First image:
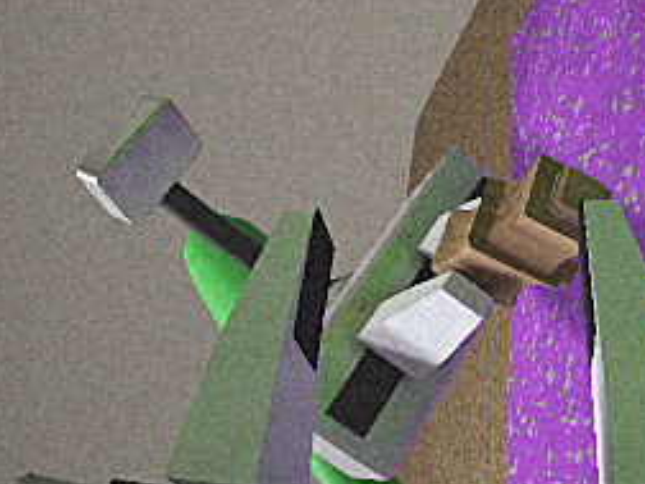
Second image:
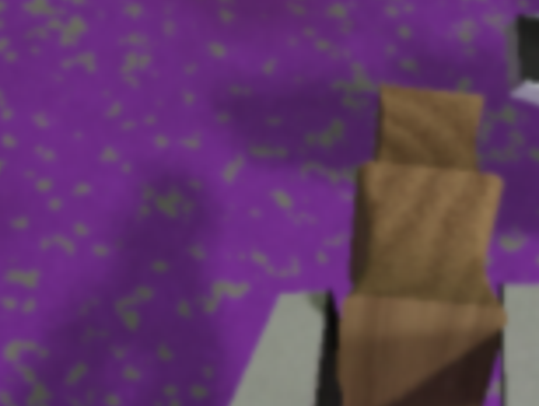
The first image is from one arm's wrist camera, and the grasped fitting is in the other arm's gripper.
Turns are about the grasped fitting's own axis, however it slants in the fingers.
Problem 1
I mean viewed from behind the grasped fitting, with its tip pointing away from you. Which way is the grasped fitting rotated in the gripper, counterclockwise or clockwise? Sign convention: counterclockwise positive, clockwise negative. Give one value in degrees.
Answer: -12
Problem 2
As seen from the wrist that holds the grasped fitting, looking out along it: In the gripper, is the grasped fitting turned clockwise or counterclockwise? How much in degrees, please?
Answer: clockwise, 12°
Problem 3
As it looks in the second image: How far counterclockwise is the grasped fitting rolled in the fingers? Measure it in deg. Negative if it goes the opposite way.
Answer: -12
